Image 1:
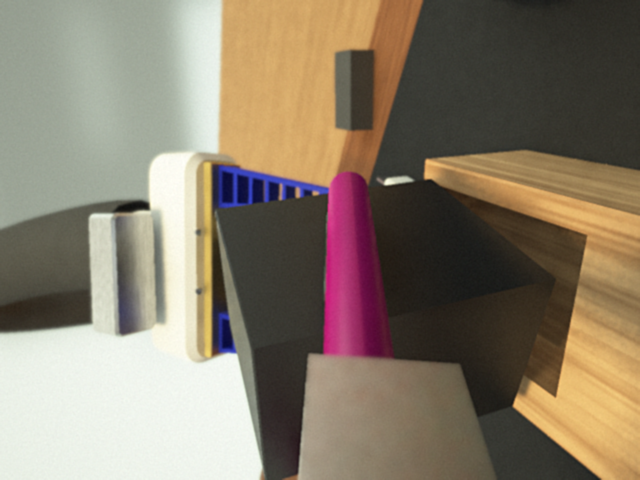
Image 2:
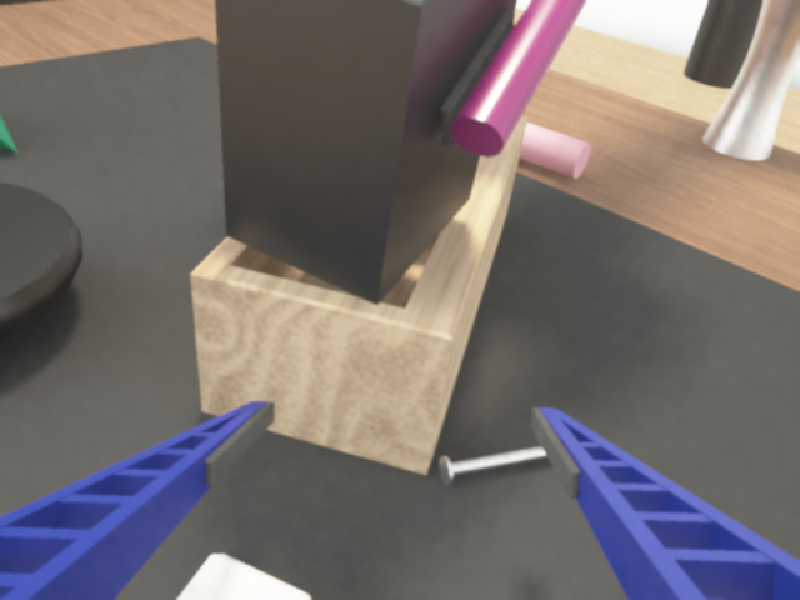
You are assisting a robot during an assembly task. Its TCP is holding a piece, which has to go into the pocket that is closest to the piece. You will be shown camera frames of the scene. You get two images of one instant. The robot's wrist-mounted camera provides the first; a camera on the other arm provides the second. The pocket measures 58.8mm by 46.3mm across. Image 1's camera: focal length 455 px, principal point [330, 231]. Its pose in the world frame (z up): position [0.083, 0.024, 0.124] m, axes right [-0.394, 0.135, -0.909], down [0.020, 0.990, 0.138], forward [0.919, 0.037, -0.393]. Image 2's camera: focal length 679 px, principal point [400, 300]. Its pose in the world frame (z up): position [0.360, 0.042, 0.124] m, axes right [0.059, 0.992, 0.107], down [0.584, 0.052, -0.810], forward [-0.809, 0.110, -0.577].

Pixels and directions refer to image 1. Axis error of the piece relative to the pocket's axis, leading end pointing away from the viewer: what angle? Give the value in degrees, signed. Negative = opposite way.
-6.7

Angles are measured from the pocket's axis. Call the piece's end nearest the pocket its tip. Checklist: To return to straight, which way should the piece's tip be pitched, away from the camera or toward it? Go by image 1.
The tip should be pitched 6.7° away from the camera.

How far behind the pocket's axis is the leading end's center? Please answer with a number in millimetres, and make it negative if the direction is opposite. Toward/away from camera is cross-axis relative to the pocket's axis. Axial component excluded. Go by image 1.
1.5

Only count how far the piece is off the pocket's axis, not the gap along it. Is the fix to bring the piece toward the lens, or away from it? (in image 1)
Toward the lens, 1.5 mm.

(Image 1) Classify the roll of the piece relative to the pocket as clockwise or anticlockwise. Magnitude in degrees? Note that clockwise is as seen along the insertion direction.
Clockwise, 11.8°

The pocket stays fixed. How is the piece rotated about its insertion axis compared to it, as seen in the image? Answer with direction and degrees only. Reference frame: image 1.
clockwise 11.8 degrees
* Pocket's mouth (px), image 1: [487, 277]
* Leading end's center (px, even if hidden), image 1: [470, 282]
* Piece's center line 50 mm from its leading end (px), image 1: [313, 317]
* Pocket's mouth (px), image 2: [352, 232]
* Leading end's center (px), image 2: [357, 217]
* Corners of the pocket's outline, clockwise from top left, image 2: [313, 174], [453, 205], [405, 308], [229, 265]
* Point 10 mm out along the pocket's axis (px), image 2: [355, 200]
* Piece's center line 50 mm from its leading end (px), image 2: [376, 38]
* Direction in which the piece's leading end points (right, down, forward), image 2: [-0.13, 0.74, 0.66]
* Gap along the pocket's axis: 5.5 mm
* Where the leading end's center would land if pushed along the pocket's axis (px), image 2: [355, 235]
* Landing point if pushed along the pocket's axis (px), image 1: [484, 279]

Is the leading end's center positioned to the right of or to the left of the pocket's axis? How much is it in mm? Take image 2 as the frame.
Right, 0.8 mm

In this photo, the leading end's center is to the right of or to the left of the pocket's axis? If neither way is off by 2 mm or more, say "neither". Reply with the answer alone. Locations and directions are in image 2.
neither

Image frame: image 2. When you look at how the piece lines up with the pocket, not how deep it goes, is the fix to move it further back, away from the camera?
Yes

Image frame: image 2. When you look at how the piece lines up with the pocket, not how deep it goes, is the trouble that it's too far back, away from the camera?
No
